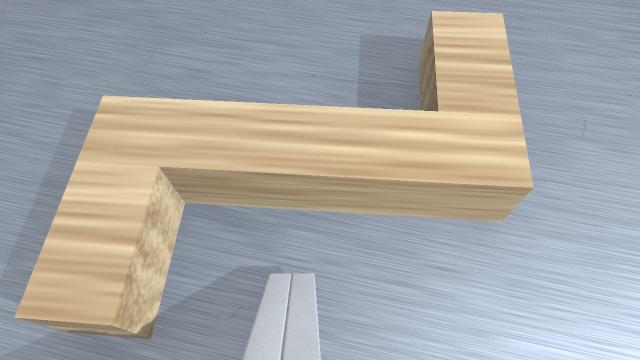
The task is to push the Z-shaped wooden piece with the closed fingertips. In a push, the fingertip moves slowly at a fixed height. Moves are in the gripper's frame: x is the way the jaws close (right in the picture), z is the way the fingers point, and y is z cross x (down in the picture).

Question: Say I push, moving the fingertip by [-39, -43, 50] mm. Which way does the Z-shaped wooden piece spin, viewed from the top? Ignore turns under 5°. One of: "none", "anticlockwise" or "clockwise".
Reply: clockwise

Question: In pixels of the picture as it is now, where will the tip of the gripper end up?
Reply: [186, 109]

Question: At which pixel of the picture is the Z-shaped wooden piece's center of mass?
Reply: [304, 159]
